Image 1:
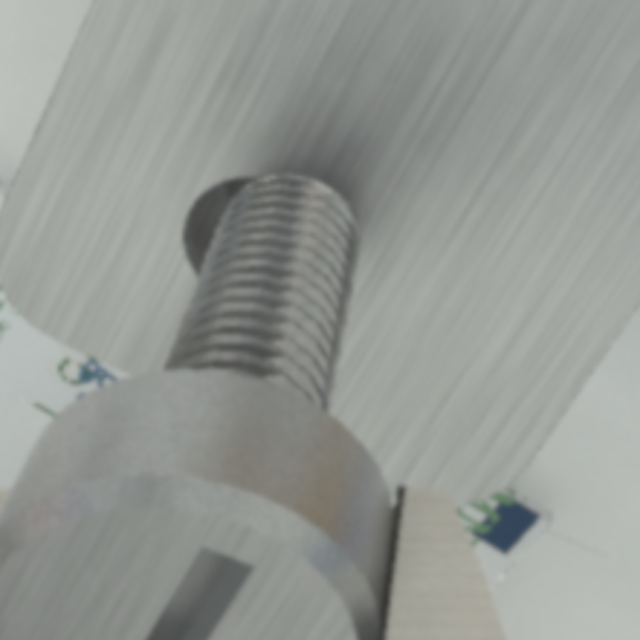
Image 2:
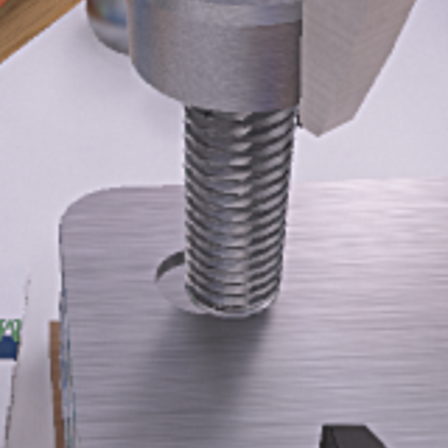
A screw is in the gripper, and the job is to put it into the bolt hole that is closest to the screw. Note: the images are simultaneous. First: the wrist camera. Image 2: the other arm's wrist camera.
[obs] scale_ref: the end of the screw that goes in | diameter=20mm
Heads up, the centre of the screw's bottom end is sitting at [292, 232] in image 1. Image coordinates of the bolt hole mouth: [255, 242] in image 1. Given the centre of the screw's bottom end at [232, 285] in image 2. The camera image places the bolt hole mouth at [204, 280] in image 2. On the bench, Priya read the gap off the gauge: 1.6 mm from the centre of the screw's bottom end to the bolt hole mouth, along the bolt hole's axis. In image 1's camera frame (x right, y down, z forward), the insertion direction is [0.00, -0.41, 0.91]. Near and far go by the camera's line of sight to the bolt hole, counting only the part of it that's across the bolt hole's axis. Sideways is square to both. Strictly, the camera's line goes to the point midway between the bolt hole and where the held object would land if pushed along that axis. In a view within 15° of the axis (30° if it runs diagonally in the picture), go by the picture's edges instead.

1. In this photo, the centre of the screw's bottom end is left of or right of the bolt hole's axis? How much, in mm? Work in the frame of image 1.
Right, 4.3 mm
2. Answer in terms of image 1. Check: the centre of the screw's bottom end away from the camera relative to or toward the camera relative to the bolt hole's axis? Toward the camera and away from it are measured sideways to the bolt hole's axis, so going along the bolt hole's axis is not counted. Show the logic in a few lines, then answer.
Image 1: tip at [292, 232], bolt hole at [255, 242]
Image 2: tip at [232, 285], bolt hole at [204, 280]
Let g be the gap along the axis, d the offset away from image 1's camera, and s the offset to the right in image 1
s ≈ 4.3 mm
In image 1 it looks -3.4 mm out along the axis: 0.47 g + 0.88 d - 0.02 s = -3.4
In image 2 it looks -0.5 mm out along the axis: 0.75 g - 0.21 d - 0.62 s = -0.5
Solving: g = 1.6 mm, d = -4.6 mm
Answer: Toward
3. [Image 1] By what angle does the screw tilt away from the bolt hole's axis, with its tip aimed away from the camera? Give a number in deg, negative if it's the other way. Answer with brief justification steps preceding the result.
If it were straight, the screw would be seen about 27° from end-on
It's seen about 32° from end-on
Its tail end leans 32 - 27 = 5° away from the camera, so its tip points toward the camera
Answer: -5
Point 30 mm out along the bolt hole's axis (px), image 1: [208, 348]
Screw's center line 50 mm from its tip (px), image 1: [223, 470]
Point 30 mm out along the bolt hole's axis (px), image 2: [219, 161]
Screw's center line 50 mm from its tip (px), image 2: [241, 79]
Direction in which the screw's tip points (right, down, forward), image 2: [0.07, 0.67, 0.74]
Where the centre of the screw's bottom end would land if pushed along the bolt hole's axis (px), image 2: [231, 291]
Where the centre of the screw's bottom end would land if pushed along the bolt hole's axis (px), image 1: [294, 227]
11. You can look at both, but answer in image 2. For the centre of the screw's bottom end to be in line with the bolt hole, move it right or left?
Left
